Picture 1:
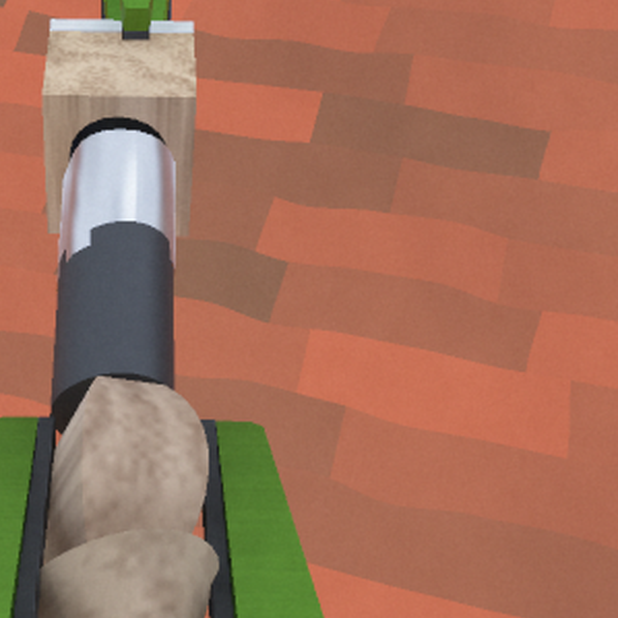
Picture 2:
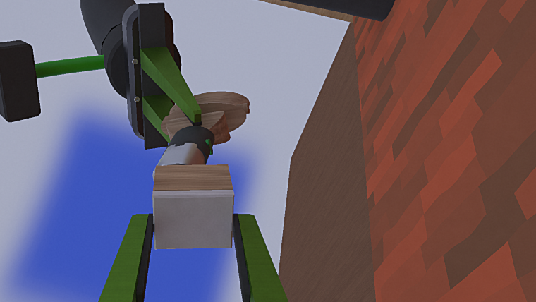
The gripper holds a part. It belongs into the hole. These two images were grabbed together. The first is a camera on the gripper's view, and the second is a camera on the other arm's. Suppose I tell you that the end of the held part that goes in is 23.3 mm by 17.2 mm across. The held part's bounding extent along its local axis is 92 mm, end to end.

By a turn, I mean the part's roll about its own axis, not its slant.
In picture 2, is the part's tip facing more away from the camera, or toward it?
Toward
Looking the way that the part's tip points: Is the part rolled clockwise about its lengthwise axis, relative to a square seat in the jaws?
Yes
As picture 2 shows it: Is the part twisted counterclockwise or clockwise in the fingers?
Counterclockwise
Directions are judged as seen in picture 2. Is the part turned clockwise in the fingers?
No
